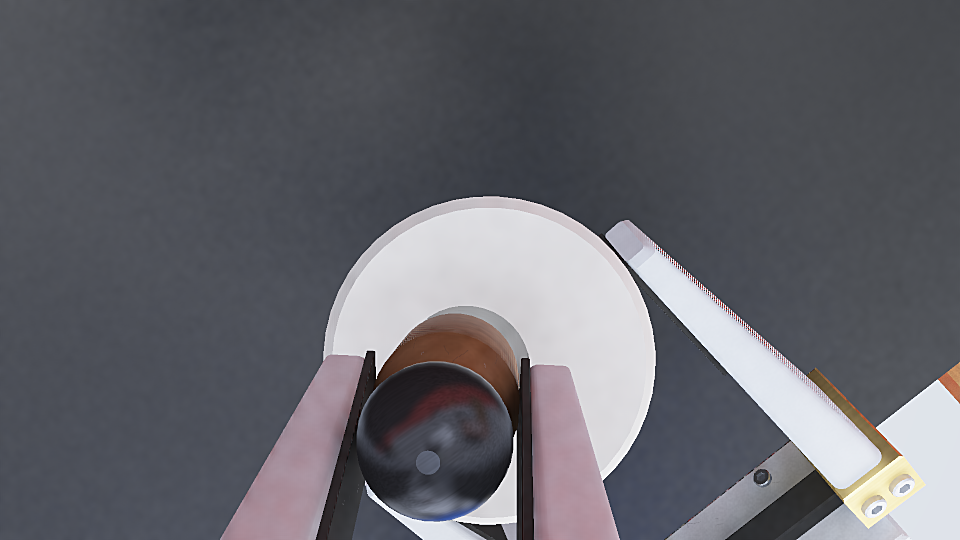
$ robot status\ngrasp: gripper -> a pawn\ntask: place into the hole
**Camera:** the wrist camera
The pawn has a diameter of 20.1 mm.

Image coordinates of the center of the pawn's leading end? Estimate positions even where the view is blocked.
(455, 375)

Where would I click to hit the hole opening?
(465, 369)

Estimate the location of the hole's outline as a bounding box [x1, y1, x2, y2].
[401, 305, 529, 432]

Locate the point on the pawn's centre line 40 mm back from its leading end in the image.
(434, 443)

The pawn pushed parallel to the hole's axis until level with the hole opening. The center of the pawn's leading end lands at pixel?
(459, 358)

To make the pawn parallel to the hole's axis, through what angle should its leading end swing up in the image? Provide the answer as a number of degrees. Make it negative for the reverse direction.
+1

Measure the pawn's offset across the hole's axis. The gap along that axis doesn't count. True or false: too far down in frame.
False

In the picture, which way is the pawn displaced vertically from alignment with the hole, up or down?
Up

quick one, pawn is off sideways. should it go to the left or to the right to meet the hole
to the right

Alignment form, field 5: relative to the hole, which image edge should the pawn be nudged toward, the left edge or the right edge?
Right edge

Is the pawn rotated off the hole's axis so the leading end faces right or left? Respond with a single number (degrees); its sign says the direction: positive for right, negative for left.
+1
